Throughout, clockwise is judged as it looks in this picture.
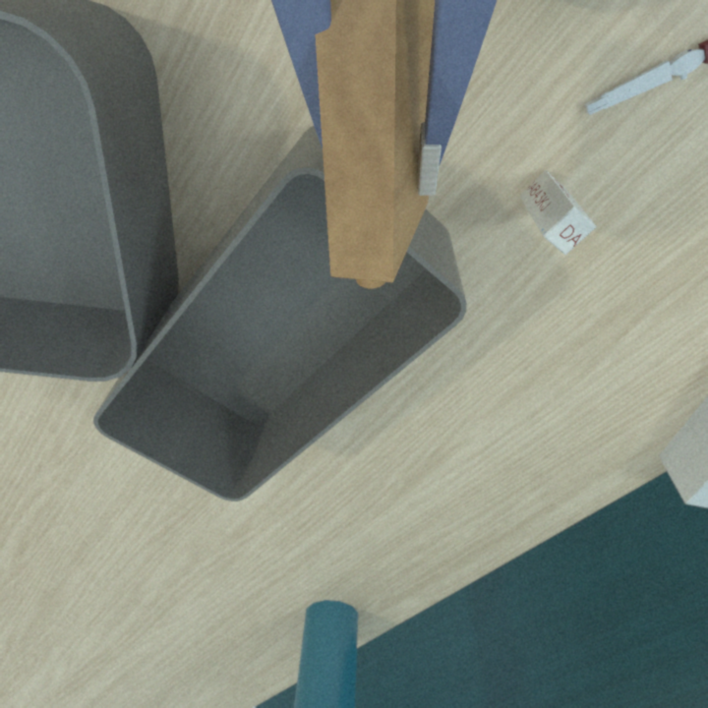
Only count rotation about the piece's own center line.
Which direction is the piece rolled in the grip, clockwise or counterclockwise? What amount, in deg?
clockwise, 12 degrees
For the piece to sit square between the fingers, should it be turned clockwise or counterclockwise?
counterclockwise
